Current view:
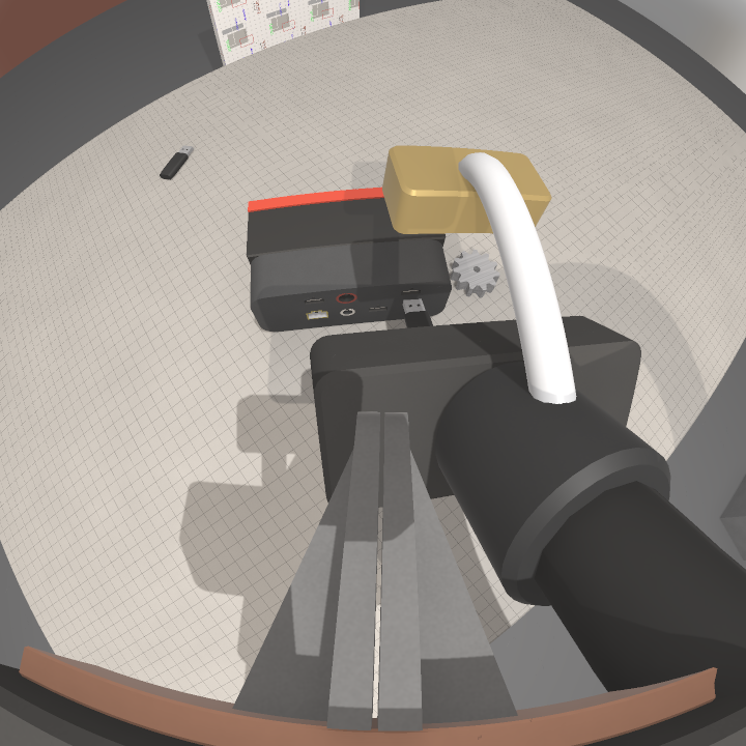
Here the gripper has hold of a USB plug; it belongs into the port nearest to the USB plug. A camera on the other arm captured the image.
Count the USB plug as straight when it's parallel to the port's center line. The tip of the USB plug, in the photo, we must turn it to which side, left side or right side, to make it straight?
right
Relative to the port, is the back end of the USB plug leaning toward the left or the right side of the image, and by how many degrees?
Toward the right side, 6 degrees
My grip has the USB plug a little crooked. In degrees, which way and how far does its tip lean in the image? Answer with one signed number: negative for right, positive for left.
6°
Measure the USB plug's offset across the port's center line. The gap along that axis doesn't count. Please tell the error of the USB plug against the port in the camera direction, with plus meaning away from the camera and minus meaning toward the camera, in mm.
+6 mm
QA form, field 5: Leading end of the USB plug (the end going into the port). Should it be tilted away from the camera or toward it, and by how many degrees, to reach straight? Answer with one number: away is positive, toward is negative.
-16°
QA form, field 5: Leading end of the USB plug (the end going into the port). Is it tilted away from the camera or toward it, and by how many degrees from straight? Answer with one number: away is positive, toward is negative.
16°
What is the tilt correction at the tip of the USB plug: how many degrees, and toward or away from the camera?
16° toward the camera
